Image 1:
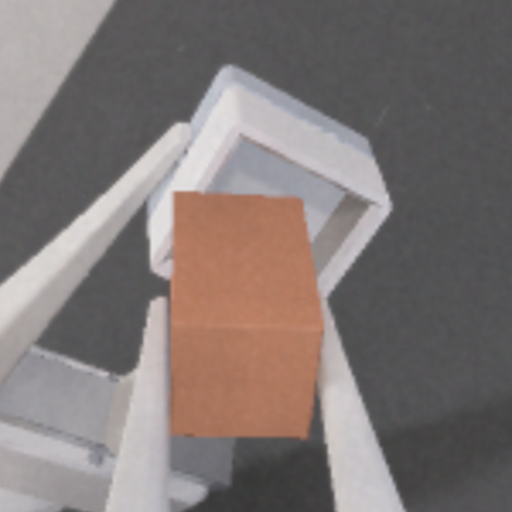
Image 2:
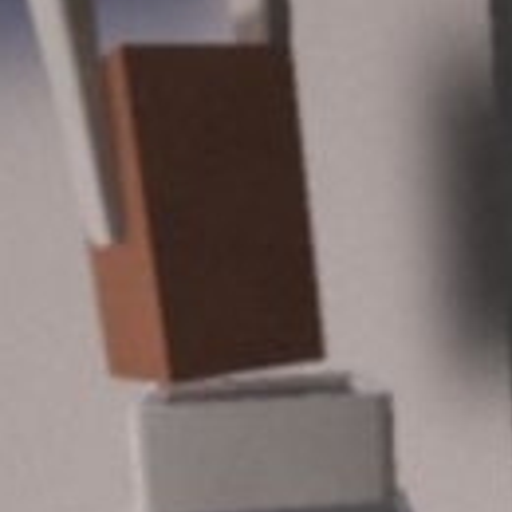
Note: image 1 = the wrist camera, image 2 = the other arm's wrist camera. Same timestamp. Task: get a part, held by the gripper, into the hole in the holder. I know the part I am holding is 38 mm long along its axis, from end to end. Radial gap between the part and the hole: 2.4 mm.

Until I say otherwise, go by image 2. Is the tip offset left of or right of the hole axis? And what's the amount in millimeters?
5.8 mm left

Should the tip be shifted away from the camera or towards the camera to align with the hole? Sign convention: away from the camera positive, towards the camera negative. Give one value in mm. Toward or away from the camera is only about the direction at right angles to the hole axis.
3.5

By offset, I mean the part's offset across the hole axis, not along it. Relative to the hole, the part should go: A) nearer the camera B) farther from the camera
B

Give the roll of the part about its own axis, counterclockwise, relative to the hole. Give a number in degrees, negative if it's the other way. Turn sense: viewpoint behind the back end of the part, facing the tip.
26

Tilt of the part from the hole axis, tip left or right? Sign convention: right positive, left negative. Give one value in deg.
3

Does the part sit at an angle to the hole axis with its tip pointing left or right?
Right

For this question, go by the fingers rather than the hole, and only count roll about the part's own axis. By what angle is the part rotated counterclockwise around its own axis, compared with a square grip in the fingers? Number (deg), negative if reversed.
-7

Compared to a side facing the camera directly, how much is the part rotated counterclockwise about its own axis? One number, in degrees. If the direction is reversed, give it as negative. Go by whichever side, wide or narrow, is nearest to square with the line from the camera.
24
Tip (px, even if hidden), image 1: (234, 248)
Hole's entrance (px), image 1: (270, 236)
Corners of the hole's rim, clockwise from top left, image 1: (243, 143), (372, 209), (294, 316), (169, 263)
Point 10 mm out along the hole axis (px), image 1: (276, 268)
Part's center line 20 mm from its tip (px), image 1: (239, 314)
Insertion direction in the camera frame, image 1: [-0.14, -0.69, 0.70]
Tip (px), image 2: (215, 369)
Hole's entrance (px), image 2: (259, 387)
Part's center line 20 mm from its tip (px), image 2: (193, 213)
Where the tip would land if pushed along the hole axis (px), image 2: (217, 392)
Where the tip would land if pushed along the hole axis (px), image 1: (232, 238)
